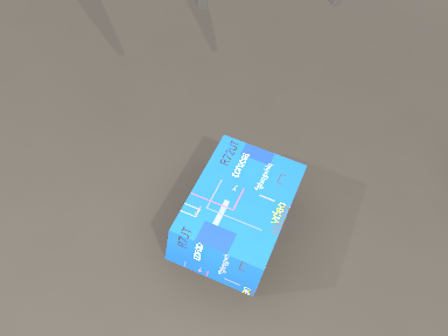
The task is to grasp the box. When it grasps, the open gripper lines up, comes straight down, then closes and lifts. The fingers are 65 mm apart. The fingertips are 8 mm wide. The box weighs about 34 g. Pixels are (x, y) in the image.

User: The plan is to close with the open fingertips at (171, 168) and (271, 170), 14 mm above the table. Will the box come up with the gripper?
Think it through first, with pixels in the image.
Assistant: Way in: a finger hits the box at (278, 158).
Answer: No.
